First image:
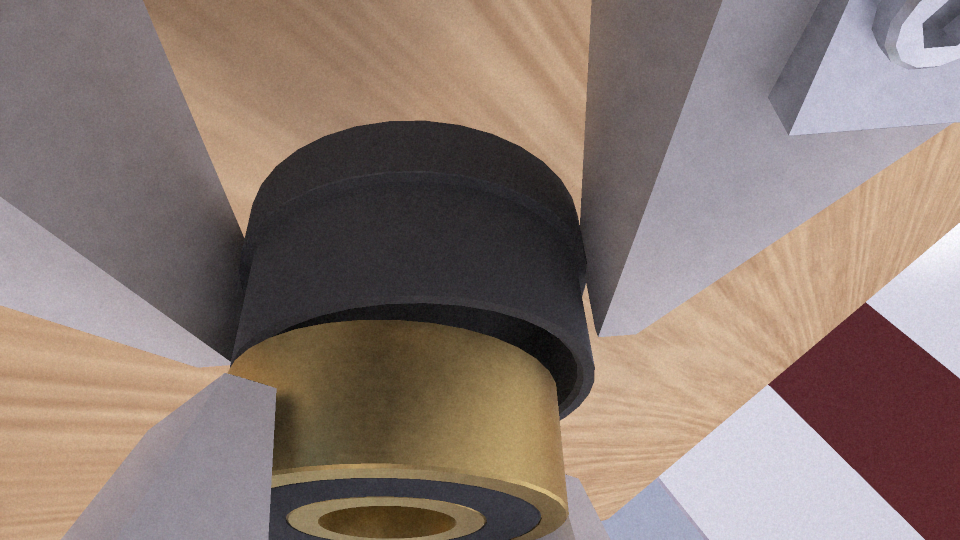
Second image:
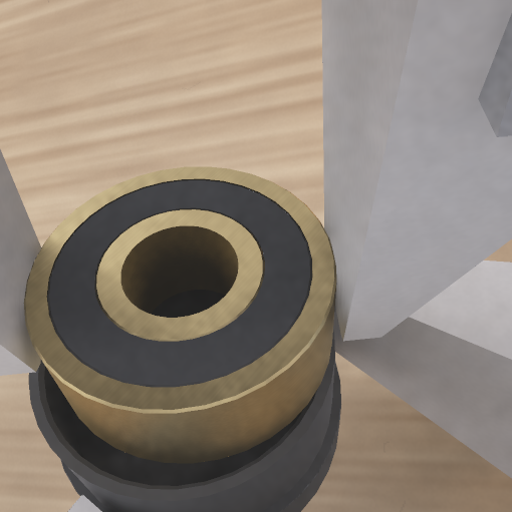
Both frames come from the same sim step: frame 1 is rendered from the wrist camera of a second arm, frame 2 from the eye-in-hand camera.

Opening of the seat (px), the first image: [417, 394]
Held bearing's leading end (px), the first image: [396, 401]
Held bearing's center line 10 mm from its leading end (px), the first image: [390, 483]
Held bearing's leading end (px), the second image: [194, 330]
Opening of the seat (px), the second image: [180, 344]
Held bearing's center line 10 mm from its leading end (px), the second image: [184, 289]
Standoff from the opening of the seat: 1.2 mm
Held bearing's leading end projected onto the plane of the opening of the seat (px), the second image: [195, 334]
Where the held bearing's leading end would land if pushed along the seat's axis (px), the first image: [396, 392]
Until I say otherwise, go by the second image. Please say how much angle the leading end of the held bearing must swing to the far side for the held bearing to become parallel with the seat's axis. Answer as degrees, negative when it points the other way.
2
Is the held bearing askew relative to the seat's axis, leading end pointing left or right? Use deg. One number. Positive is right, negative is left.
-1
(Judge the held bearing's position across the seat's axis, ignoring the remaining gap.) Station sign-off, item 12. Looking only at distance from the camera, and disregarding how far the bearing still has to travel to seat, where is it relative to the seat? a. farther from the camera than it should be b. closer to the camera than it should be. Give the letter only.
a
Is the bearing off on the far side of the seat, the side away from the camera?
Yes
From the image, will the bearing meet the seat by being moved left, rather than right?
Yes
